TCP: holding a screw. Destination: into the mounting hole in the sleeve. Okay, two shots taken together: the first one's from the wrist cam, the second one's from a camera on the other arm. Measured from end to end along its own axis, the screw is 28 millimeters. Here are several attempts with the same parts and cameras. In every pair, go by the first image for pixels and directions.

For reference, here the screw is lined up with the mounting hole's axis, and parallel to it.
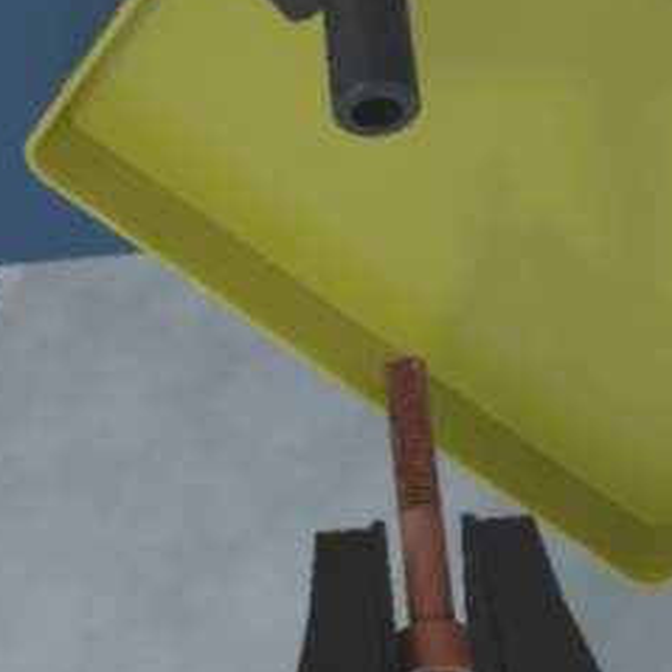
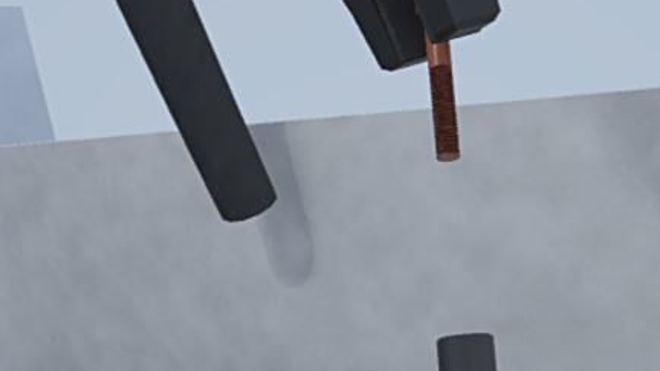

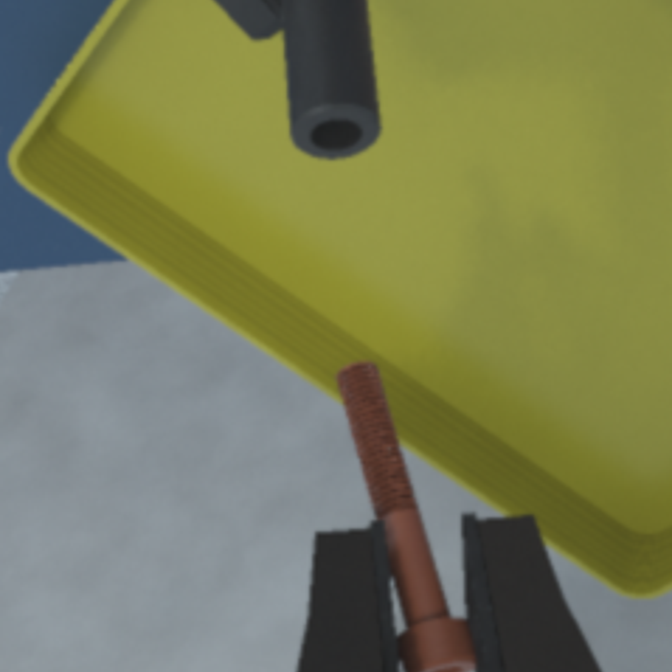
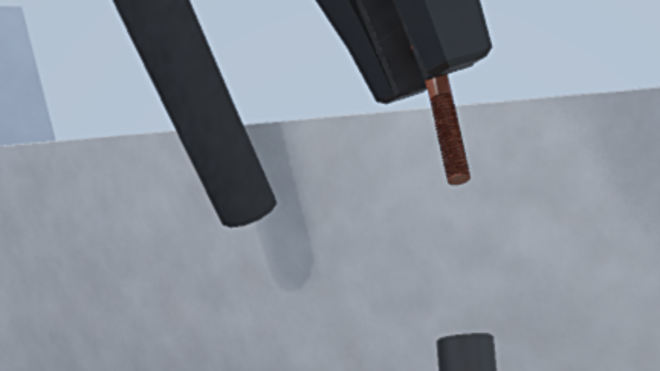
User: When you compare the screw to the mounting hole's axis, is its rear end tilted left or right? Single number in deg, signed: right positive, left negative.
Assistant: 10
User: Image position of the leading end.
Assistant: [356, 371]
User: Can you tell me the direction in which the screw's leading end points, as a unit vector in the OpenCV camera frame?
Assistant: [-0.21, -0.84, 0.49]

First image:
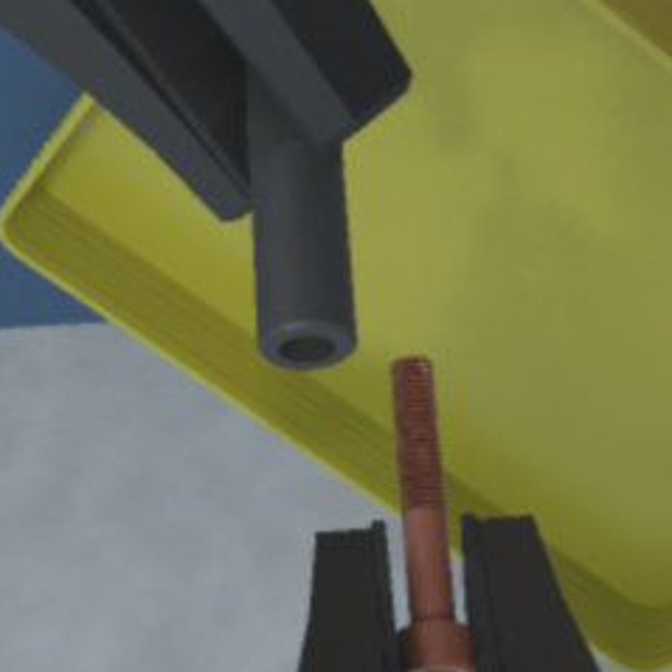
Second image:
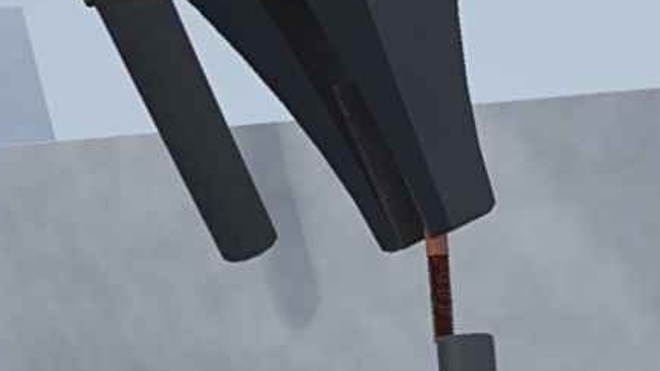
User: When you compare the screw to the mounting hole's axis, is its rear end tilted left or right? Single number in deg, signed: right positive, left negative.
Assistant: -1
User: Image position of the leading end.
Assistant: [410, 364]
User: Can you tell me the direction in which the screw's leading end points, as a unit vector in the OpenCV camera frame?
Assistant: [-0.02, -0.87, 0.49]

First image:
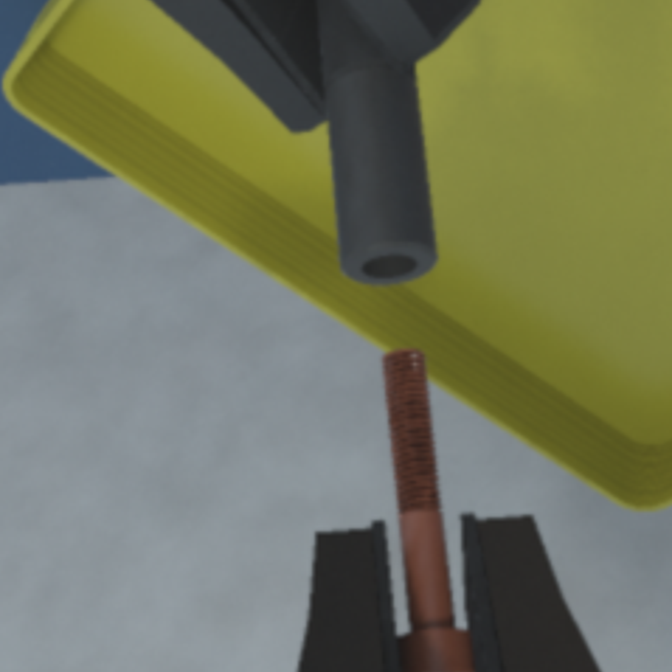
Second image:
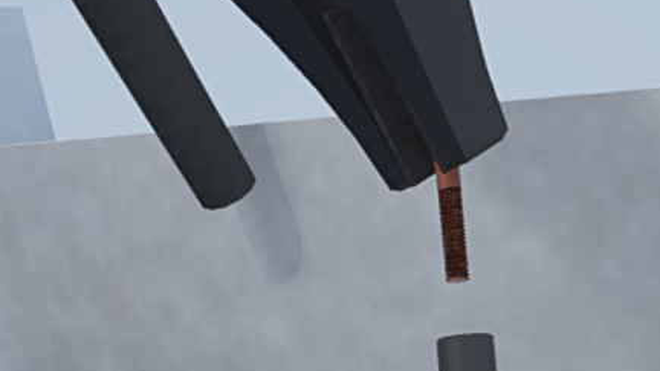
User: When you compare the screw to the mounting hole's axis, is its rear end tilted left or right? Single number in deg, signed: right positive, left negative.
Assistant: 0
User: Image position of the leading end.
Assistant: [403, 355]
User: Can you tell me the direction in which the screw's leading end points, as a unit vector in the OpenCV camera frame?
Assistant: [-0.06, -0.92, 0.38]

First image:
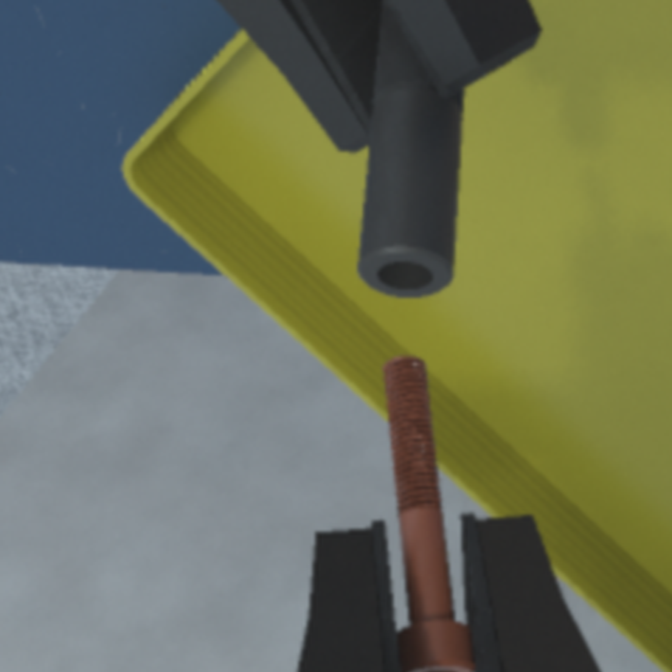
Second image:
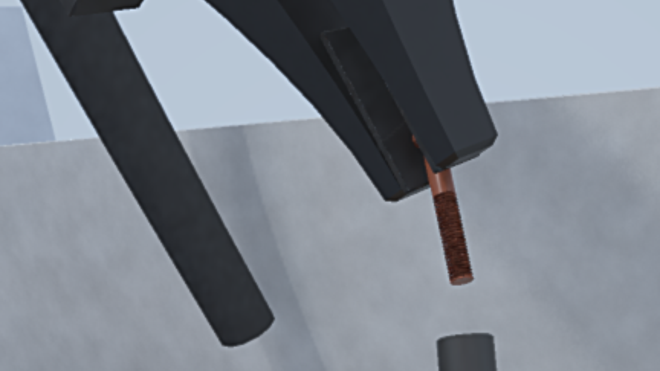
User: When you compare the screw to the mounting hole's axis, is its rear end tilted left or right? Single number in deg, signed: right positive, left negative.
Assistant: 9
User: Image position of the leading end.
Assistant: [404, 365]
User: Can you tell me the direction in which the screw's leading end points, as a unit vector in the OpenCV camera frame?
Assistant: [-0.05, -0.87, 0.49]

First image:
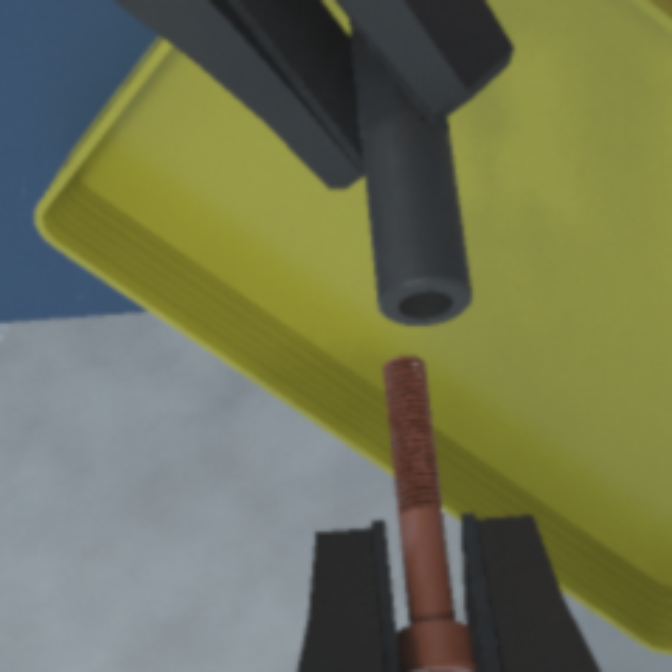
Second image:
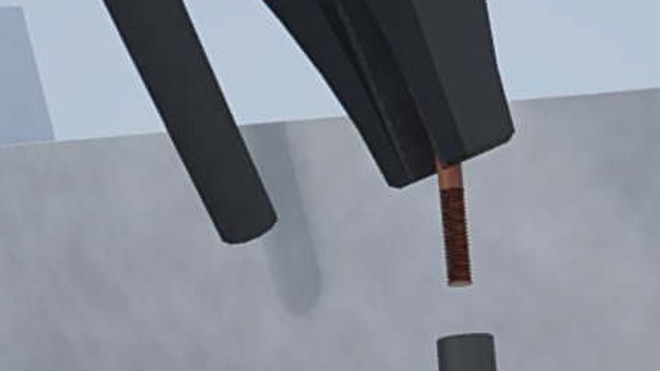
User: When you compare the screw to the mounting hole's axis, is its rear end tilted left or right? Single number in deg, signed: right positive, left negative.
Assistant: 0
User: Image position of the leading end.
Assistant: [404, 364]
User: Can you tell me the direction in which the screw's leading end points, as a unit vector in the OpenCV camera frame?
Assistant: [-0.05, -0.87, 0.49]
